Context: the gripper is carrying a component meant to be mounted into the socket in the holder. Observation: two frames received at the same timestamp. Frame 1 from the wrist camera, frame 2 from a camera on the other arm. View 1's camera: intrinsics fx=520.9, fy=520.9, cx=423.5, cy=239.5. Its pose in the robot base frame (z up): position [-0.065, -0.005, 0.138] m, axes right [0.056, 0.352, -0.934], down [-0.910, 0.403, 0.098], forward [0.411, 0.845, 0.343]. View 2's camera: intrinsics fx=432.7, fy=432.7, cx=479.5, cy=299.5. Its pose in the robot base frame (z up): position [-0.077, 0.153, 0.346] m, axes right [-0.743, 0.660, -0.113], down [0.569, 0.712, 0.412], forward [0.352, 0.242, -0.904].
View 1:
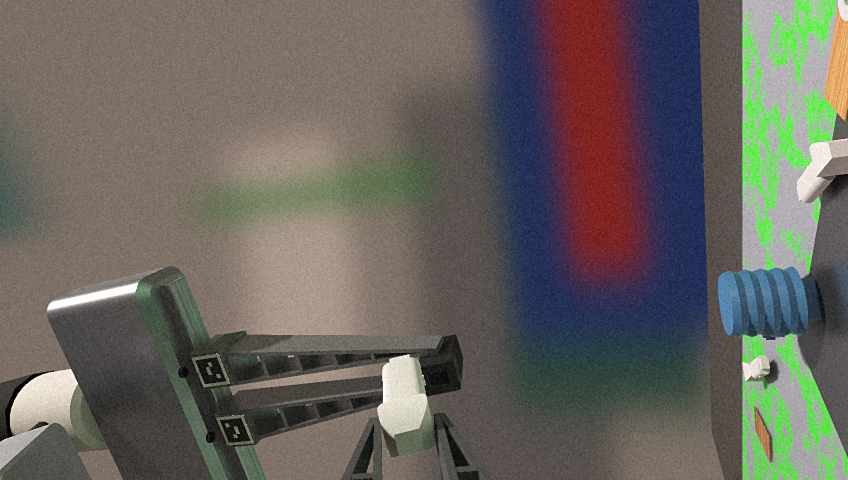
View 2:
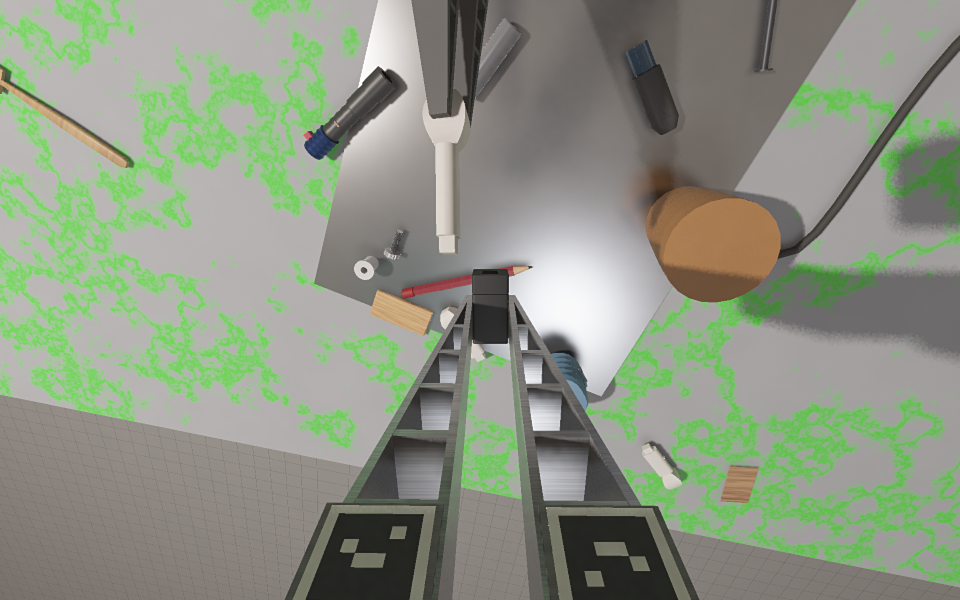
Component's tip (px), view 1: x=400, y=362
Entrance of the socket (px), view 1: x=438, y=379
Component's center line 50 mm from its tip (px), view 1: x=408, y=439
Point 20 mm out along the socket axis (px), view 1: x=433, y=408
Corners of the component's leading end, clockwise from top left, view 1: x=389, y=358, x=409, y=353, x=412, y=366, x=392, y=370
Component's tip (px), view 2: x=448, y=253
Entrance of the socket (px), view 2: x=490, y=272
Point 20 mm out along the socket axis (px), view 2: x=490, y=213
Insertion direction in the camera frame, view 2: [0.01, 0.98, 0.22]
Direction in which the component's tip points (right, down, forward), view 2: [0.01, 1.00, 0.01]
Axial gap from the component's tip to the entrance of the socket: 7.6 mm
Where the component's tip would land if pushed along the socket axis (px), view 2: x=449, y=276
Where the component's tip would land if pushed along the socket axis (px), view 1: x=403, y=352

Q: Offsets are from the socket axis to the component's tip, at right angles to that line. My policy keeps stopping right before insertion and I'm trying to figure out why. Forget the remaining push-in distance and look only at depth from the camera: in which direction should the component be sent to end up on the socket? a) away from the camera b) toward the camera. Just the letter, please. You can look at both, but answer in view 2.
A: a

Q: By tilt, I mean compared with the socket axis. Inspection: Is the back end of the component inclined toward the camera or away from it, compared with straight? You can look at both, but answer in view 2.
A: The back end is inclined 12° away from the camera.

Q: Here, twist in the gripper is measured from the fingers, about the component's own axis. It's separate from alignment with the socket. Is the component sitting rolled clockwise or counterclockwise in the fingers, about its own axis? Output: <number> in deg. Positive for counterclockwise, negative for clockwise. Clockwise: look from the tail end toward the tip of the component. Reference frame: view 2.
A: +11

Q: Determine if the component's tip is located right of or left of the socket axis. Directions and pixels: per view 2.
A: Left

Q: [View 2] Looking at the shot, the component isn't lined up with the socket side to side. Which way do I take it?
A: Right

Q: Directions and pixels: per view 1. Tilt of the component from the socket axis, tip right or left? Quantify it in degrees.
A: Left, 10°

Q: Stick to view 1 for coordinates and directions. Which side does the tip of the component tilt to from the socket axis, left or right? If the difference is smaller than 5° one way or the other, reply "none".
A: Left
